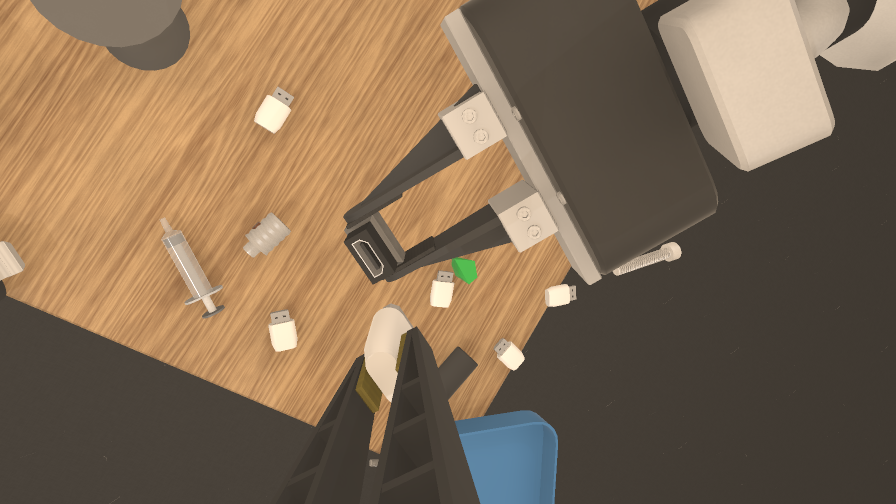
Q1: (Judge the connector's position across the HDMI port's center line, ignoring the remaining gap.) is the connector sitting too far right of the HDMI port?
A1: yes

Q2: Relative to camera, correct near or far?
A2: Near

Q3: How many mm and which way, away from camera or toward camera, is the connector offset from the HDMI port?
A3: 6 mm away from the camera.

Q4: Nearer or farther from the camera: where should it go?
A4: nearer
